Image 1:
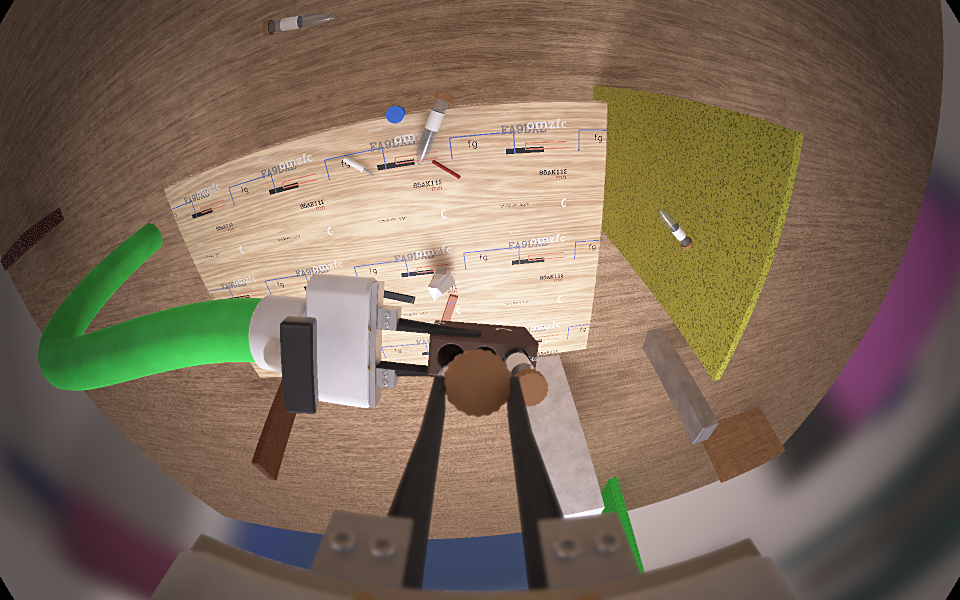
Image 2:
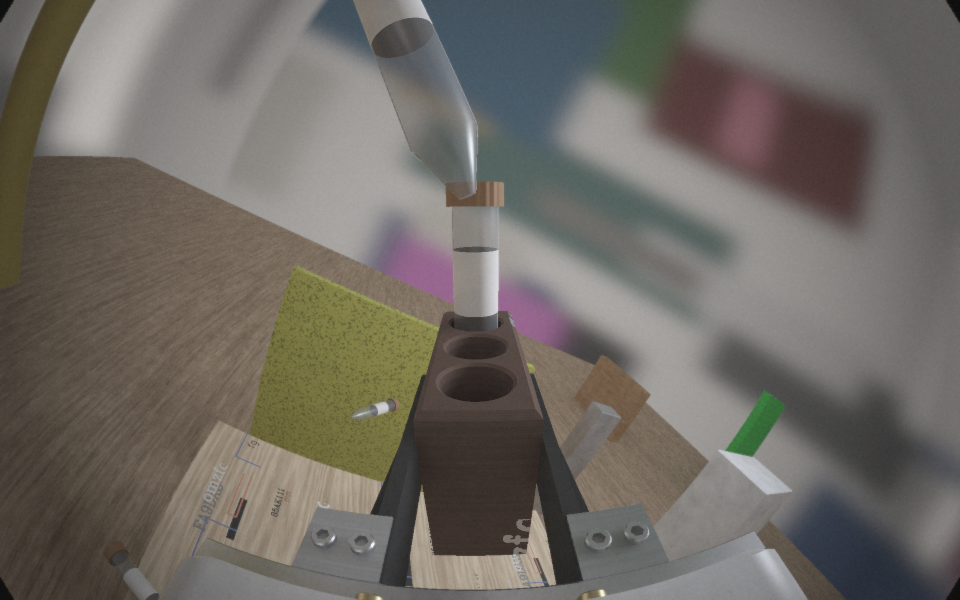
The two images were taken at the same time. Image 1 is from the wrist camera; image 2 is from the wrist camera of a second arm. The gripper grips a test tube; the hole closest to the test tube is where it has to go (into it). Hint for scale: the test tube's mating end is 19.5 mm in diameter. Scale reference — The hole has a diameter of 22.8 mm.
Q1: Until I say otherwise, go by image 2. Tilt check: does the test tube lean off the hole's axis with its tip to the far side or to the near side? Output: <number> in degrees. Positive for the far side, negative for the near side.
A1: -6

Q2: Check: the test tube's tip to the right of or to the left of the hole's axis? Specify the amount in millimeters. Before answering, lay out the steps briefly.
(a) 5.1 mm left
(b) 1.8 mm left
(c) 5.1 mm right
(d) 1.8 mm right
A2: Tip at (467, 196), hole at (476, 380)
Gap along the axis ≈ 53.7 mm
Pushed straight in, it lands at (470, 379)
Its miss has a component of 5.8 px left
Scale that way ≈ 3.29 px/mm
Offset = 5.8 / 3.29 = 1.8 mm
=> b

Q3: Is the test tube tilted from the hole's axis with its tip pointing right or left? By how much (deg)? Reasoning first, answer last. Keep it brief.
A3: Tip at (467, 196)
50 mm back along its center line: (407, 48)
If it were straight, that would be at (466, 28)
The difference has a component of 61.3 px left
At about 3.49 px/mm, that's 61.3 / 3.49 = 17.6 mm
Its rear end leans asin(17.6 / 50) = 21° that way, so its tip points right
=> 21 degrees right
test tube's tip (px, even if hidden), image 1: (450, 379)
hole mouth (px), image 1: (451, 357)
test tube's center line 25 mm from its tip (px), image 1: (454, 379)
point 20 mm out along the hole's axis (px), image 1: (450, 365)
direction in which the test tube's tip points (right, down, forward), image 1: [-0.18, 0.21, 0.96]
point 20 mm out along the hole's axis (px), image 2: (475, 317)
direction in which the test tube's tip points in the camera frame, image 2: [0.36, 0.92, 0.16]
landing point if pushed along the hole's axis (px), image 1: (452, 355)
